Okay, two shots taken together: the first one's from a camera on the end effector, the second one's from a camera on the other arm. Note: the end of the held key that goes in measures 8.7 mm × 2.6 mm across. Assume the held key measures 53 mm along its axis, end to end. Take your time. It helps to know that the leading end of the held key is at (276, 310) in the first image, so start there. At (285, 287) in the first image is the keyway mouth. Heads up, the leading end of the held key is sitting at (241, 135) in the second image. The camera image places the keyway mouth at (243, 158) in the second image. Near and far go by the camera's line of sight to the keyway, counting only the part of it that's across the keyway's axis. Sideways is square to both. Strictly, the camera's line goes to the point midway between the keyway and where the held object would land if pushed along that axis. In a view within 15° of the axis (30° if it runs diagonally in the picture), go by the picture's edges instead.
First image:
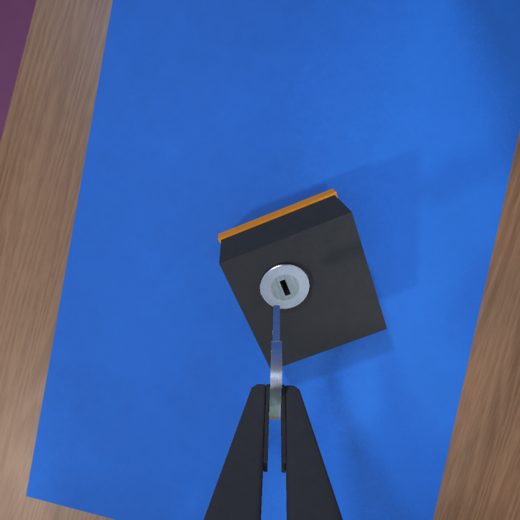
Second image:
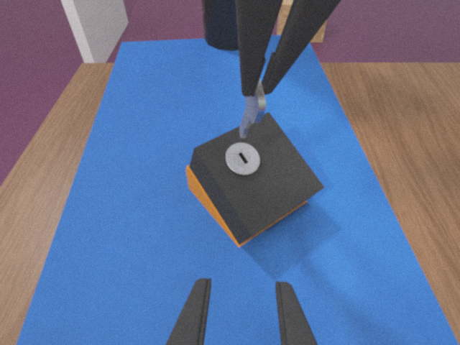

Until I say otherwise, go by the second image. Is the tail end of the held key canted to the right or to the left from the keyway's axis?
Left

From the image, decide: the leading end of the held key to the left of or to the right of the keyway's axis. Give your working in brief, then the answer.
Tip at (241, 135), keyway at (243, 158)
Gap along the axis ≈ 27.4 mm
Pushed straight in, it lands at (232, 154)
Its miss has a component of 11.5 px to the left
Scale that way ≈ 1.41 px/mm
Offset = 11.5 / 1.41 = 8.2 mm
Final answer: Left

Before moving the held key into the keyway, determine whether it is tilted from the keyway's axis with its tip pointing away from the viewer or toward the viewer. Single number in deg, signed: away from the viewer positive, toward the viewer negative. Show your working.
If it were straight, the held key would be seen about 33° from end-on
It's seen about 28° from end-on
Its tail end leans 33 - 28 = 5° toward the viewer, so its tip points away from the viewer
Final answer: +5

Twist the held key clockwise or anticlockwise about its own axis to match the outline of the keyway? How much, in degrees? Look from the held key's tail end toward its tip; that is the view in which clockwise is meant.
Anticlockwise, 22°

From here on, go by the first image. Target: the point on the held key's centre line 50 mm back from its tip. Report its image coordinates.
(275, 397)

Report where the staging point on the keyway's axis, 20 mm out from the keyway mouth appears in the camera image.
(290, 308)

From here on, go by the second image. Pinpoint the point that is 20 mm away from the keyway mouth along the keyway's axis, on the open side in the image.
(251, 145)

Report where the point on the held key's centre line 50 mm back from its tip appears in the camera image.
(257, 90)

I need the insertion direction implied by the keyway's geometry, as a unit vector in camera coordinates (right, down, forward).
[-0.22, 0.38, 0.90]

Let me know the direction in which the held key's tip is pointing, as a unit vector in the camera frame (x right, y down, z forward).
[-0.12, 0.34, 0.93]

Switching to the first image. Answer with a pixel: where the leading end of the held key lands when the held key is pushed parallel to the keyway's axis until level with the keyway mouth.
(270, 281)

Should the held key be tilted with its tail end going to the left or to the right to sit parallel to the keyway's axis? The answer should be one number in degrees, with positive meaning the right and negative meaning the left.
+7
